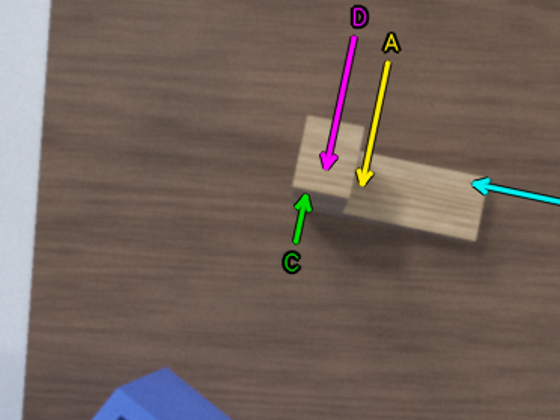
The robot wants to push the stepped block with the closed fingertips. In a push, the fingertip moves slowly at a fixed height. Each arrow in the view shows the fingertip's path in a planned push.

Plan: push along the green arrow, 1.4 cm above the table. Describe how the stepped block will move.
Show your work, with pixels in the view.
The push goes from [295, 241] to [305, 196].
In the view, it goes mostly up.
The center of mass is at [361, 181].
The push's line passes left of the center of mass.
Pushing up, left of the center of mass, turns it clockwise.
Answer: It slides, and turns clockwise by about 10° (seen from above).
